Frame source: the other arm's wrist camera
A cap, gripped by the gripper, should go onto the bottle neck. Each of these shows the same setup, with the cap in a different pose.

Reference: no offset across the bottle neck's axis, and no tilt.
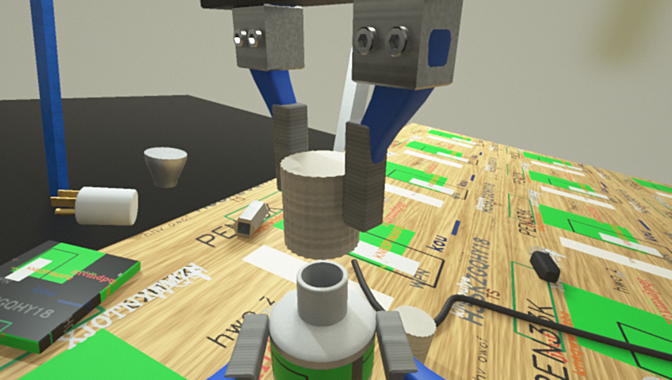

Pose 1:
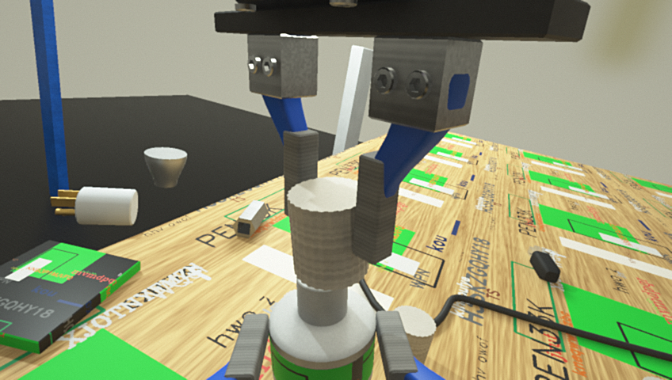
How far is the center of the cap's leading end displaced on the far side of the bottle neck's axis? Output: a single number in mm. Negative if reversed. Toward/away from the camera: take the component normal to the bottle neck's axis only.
-3.4

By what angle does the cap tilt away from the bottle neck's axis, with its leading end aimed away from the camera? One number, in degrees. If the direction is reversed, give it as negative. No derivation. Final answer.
+1

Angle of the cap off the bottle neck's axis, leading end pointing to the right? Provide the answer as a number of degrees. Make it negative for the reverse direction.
+2

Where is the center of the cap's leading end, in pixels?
(331, 265)

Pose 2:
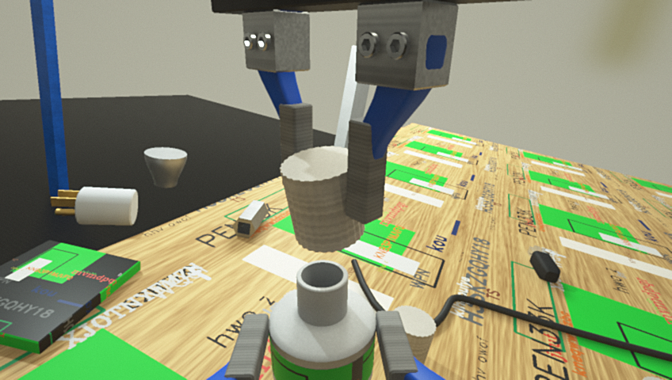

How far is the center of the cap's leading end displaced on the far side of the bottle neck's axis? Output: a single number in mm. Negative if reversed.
+7.5

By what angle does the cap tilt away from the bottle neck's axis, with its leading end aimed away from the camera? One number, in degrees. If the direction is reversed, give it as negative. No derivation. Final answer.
+7

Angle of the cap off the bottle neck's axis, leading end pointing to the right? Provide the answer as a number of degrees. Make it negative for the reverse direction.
+8

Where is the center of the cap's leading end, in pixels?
(329, 230)

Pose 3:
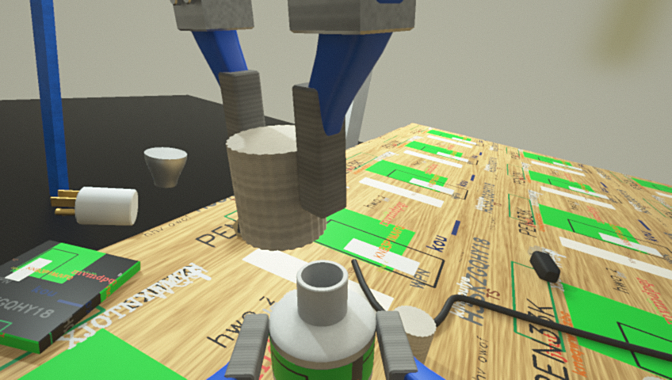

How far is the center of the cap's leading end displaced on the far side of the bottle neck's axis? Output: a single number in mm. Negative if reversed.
-9.9

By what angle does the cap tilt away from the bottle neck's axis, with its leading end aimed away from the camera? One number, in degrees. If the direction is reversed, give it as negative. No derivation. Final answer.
+2

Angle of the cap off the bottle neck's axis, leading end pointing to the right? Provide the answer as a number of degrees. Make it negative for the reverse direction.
+2

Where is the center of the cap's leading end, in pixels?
(284, 226)

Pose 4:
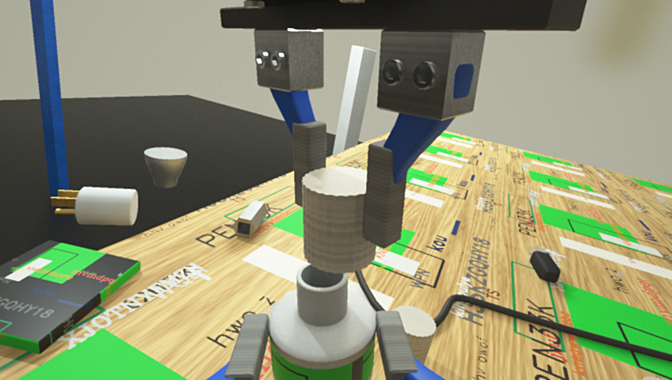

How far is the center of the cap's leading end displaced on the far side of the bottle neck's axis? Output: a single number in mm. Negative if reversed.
+2.1

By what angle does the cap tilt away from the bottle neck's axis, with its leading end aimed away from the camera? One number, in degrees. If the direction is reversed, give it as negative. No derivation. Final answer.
0

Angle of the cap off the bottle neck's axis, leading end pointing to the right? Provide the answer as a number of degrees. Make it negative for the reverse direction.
0

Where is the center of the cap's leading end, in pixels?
(339, 251)

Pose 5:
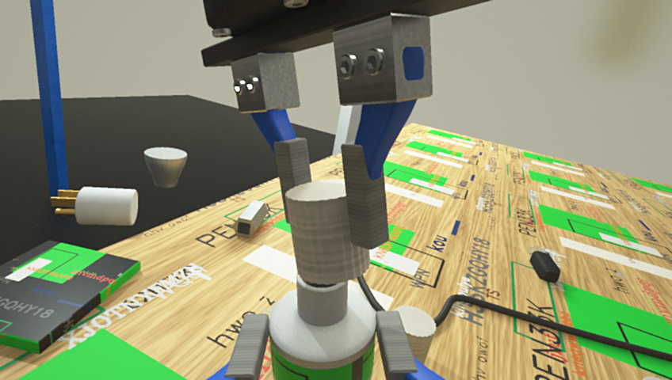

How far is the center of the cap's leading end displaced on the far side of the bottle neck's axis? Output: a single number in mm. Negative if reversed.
-2.2

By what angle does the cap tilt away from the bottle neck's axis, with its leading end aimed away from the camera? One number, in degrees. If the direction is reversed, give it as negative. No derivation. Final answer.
-8

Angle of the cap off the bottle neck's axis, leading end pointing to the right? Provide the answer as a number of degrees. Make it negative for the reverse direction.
+7

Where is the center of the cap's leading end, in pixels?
(333, 265)
